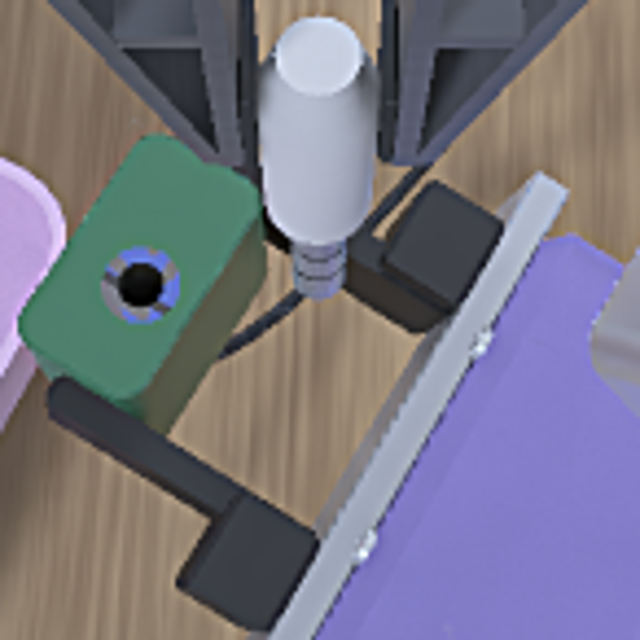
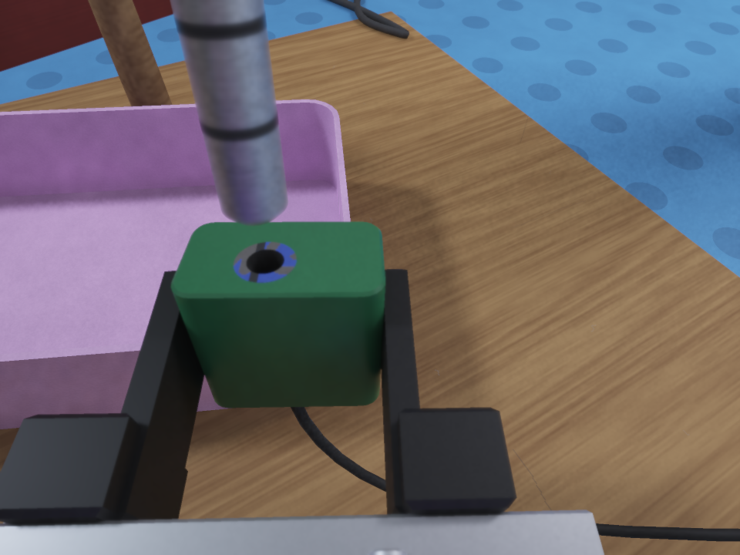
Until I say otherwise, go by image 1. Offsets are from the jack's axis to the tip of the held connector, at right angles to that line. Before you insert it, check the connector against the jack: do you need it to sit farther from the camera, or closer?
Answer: Farther
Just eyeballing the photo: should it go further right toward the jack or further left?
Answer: It should go further left.
